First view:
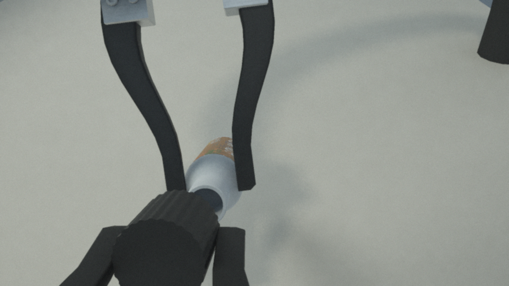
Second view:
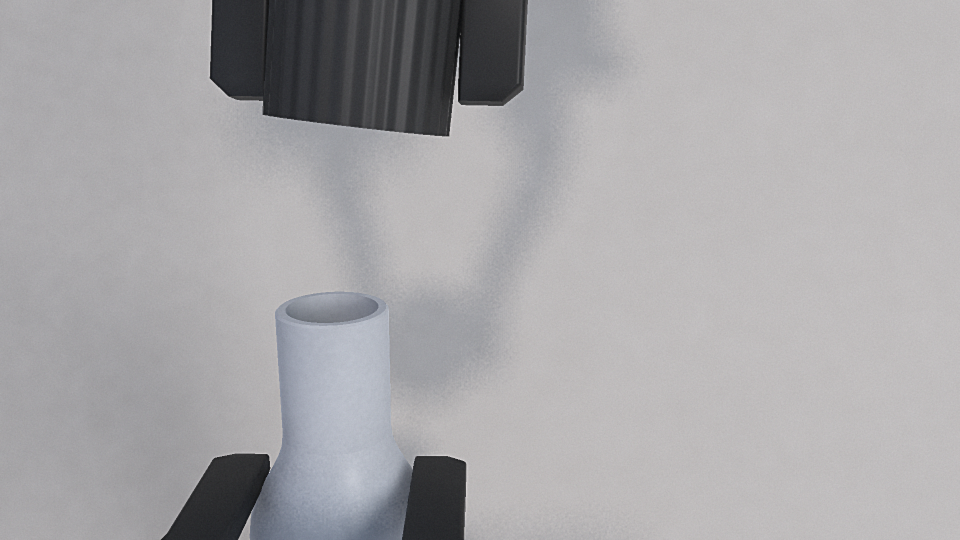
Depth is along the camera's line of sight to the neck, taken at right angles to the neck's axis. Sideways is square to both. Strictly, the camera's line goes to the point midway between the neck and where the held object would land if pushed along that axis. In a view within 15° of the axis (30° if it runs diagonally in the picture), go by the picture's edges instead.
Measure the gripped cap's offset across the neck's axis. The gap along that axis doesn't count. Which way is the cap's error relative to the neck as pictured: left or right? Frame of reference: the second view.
Right
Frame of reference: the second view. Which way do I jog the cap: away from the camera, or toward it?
away
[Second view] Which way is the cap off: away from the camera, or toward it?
toward
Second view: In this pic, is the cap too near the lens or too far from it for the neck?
Too near
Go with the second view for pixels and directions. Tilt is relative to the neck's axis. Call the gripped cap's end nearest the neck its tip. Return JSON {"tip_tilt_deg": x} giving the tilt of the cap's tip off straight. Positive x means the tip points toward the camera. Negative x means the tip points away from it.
{"tip_tilt_deg": 3}
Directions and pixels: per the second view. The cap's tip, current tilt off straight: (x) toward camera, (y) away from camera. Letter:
x
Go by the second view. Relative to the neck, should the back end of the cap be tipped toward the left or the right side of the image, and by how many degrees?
Toward the left side, 7 degrees
